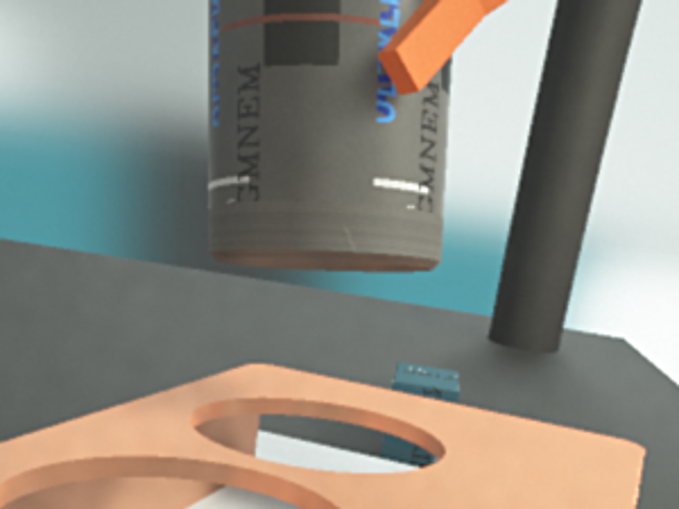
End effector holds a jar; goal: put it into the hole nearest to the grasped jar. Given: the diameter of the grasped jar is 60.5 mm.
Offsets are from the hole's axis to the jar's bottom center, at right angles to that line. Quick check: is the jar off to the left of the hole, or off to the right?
It's off to the left.
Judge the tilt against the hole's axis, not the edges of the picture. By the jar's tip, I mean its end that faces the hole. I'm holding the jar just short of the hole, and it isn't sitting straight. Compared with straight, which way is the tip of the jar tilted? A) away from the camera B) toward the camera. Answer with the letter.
B
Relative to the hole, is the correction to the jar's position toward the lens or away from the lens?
Toward the lens
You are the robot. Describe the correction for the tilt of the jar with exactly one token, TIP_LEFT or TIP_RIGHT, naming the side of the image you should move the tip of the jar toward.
TIP_LEFT
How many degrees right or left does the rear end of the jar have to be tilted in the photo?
6° right.
